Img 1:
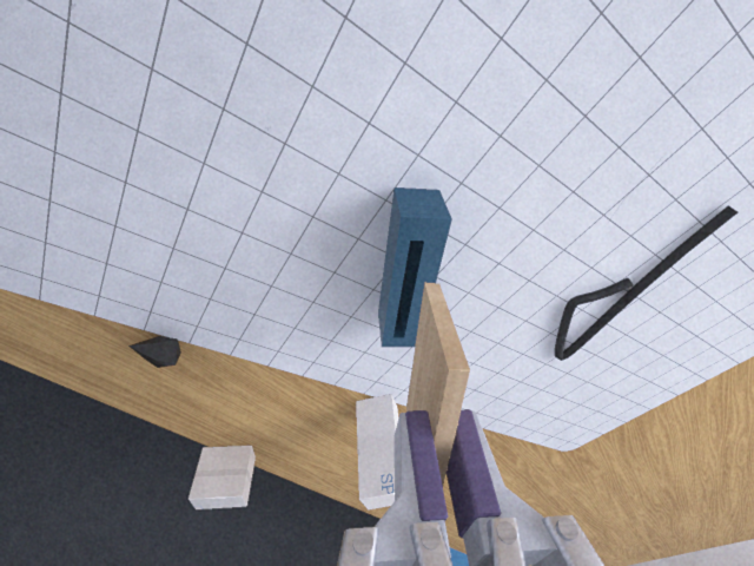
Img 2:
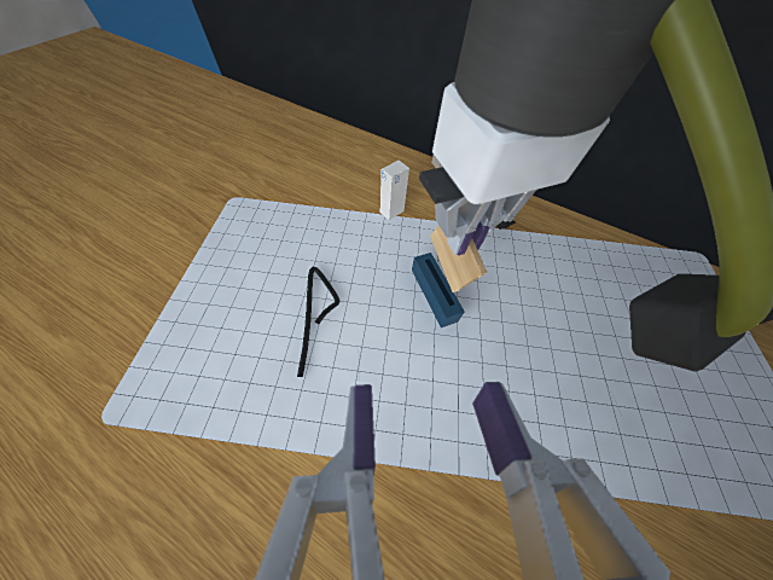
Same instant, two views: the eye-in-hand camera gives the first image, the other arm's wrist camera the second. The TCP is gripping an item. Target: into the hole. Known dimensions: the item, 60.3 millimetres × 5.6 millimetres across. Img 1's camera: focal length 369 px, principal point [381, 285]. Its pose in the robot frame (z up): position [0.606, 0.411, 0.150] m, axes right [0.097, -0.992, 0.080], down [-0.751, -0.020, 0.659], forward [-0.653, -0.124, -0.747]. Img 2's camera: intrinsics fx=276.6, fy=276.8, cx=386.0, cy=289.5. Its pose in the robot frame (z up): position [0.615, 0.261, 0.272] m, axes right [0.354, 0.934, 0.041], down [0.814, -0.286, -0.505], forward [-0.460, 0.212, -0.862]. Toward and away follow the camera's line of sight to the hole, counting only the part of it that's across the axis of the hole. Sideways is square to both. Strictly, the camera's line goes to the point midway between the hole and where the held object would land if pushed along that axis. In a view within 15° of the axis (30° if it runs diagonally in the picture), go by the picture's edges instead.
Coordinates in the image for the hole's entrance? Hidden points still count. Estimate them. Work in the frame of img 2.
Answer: [439, 281]

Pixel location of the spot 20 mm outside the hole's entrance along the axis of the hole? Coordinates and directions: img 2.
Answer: [443, 270]

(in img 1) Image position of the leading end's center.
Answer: [421, 349]

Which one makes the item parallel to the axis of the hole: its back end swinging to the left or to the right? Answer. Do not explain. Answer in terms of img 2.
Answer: Left

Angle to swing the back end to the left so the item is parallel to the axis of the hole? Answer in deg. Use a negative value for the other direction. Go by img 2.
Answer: 14

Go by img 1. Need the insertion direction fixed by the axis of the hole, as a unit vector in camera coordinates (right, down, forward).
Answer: [-0.08, -0.66, 0.75]

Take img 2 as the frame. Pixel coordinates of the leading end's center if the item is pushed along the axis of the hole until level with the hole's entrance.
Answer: [437, 280]

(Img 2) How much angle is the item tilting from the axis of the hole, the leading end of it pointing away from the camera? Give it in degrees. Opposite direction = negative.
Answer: 8

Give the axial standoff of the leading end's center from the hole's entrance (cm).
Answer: 3.15 cm

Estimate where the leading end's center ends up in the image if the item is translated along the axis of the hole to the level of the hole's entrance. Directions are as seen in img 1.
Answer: [410, 296]

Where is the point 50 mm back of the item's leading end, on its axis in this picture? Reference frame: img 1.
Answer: [440, 453]

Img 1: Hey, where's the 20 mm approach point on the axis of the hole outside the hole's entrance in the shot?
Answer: [413, 326]

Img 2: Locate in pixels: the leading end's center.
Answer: [443, 263]

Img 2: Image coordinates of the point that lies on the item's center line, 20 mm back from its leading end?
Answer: [452, 254]

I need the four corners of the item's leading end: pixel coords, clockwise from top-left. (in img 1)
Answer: [424, 282], [439, 283], [418, 406], [406, 405]

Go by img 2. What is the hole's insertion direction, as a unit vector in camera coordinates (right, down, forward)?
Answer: [-0.04, 0.51, 0.86]

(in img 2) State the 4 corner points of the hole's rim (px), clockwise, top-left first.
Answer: [424, 260], [429, 258], [455, 304], [449, 306]

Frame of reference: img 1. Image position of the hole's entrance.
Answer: [407, 294]
